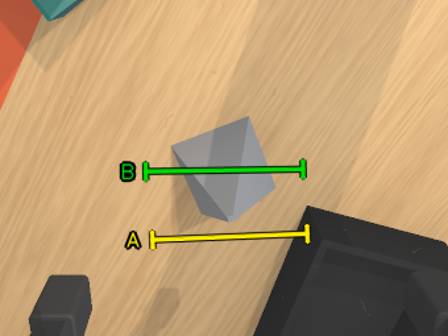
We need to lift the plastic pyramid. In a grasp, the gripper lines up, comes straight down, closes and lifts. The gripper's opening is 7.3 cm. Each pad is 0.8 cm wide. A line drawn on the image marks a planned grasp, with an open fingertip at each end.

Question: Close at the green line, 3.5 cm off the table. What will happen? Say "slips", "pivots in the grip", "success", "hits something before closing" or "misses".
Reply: slips
